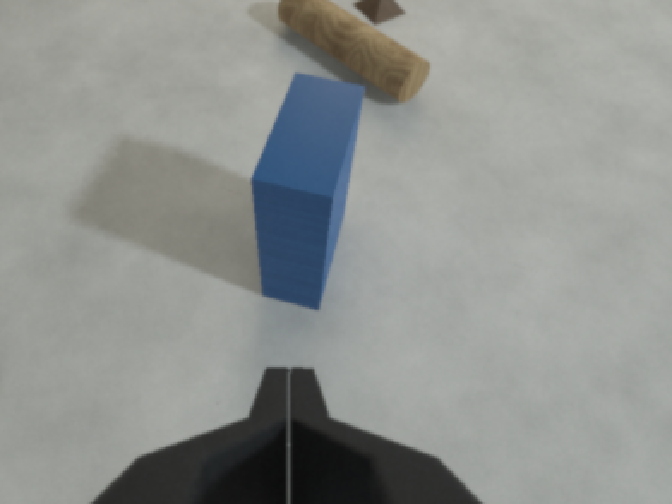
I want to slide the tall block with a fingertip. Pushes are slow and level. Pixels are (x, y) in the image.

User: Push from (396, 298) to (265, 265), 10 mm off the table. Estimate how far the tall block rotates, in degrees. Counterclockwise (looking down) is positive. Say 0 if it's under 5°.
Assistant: -57
